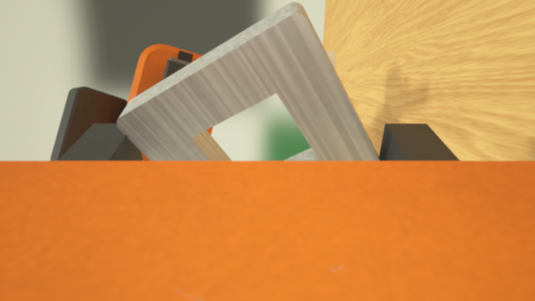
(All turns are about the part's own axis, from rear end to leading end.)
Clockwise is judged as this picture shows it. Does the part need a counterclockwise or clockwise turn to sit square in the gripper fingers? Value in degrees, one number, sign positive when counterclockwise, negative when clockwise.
-31
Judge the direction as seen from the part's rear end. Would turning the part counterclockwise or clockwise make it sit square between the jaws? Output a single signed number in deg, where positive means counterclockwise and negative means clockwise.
-31
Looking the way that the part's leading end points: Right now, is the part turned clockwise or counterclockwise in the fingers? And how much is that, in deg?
31° counterclockwise
